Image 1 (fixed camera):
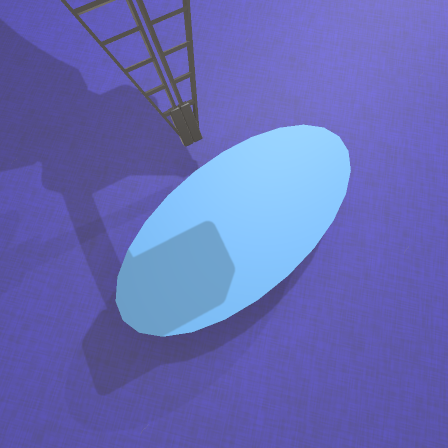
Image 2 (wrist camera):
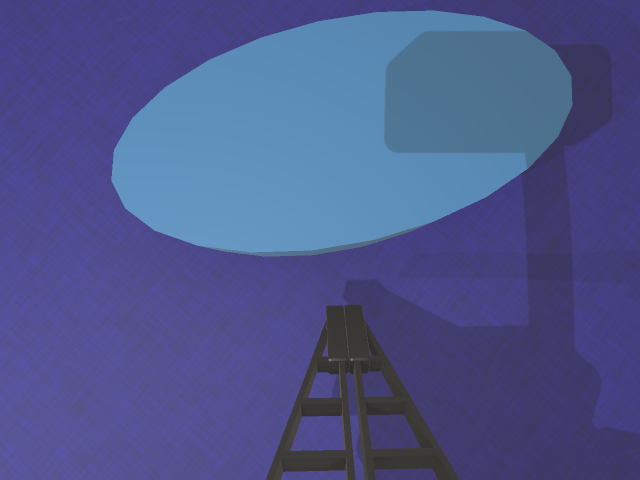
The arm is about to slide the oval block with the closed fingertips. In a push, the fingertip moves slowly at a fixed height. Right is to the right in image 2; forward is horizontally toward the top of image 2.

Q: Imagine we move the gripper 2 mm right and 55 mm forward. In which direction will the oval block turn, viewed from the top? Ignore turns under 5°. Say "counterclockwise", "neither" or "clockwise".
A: neither

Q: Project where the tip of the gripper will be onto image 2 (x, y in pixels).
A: (348, 176)

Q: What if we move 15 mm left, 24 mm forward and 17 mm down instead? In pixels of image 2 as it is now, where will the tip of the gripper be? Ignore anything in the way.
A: (308, 254)

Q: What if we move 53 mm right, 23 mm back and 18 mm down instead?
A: (460, 359)

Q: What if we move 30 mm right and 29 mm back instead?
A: (422, 387)

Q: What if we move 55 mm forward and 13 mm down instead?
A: (340, 184)

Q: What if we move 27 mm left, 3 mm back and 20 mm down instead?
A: (281, 312)
